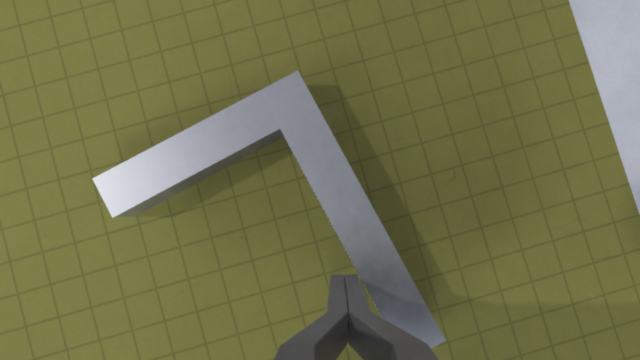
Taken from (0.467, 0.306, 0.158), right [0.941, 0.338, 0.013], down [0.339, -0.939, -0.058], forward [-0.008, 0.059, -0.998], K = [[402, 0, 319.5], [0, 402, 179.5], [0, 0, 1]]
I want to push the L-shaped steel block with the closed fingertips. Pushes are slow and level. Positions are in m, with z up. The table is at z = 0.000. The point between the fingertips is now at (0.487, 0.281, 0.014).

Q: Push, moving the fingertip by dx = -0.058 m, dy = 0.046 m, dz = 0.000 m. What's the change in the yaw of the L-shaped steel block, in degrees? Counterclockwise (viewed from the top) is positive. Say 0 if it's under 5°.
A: 0
